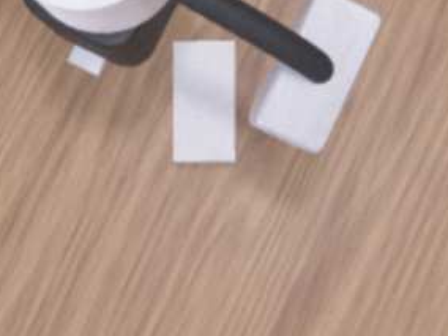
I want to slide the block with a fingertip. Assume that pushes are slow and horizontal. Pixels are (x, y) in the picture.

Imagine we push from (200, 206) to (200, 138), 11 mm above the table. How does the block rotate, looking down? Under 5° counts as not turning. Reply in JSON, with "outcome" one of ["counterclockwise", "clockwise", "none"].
{"outcome": "none"}
